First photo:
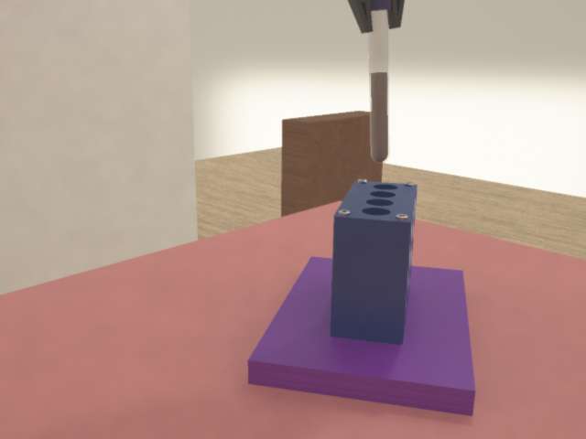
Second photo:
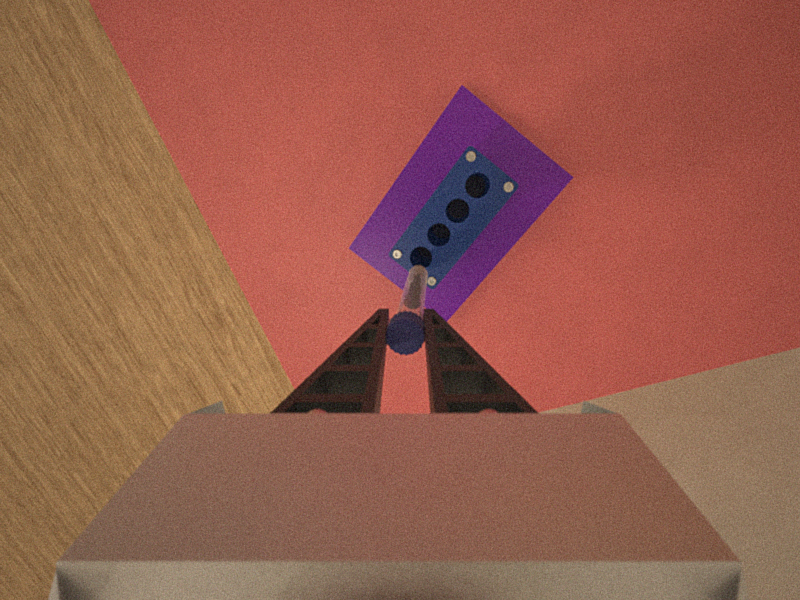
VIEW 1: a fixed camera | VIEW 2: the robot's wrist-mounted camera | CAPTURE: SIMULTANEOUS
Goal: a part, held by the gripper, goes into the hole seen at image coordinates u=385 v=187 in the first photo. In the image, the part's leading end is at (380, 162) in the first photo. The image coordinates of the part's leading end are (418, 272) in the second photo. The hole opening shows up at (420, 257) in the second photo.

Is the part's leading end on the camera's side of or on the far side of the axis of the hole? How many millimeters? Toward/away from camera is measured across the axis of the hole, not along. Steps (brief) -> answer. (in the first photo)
The first photo: tip at (380, 162), hole at (385, 187)
The second photo: tip at (418, 272), hole at (420, 257)
Let g be the gap along the axis, d the offset away from the first photo's camera, and s the offset to the right in the first photo
s ≈ -4.3 mm
In the first photo it looks 16.1 mm out along the axis: 0.97 g + 0.23 d = 16.1
In the second photo it looks 9.3 mm out along the axis: 0.21 g + 0.98 d - 0.02 s = 9.3
Solving: g = 15.1 mm, d = 6.2 mm
Answer: 6.2 mm to the far side
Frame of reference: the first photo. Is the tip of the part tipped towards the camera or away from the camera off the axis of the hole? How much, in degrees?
1° away
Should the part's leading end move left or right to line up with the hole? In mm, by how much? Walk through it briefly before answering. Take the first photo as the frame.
Tip at (380, 162), hole at (385, 187)
Gap along the axis ≈ 15.0 mm
Pushed straight in, it lands at (379, 184)
Its miss has a component of 6.4 px left
Scale that way ≈ 1.5 px/mm
Offset = 6.4 / 1.5 = 4.3 mm
Answer: 4.3 mm right
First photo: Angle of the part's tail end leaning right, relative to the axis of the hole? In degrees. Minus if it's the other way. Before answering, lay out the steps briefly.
Tip at (380, 162)
50 mm back along its center line: (379, 87)
If it were straight, that would be at (384, 87)
The difference has a component of 5.3 px left
At about 1.55 px/mm, that's 5.3 / 1.55 = 3.4 mm
Its tail end leans asin(3.4 / 50) = 4° that way, so its tip points right
Answer: -4
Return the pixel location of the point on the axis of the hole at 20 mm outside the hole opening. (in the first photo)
(387, 157)
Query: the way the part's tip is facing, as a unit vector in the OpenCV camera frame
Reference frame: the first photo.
[0.06, 0.96, 0.29]
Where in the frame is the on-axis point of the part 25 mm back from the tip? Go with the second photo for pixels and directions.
(416, 282)
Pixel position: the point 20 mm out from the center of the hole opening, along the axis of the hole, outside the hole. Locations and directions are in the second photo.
(417, 263)
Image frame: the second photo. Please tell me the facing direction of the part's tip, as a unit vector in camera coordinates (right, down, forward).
[0.08, -0.31, 0.95]
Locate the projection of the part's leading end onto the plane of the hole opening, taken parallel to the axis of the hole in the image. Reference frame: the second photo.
(421, 268)
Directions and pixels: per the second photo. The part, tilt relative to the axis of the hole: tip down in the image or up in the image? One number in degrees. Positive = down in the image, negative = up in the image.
-1
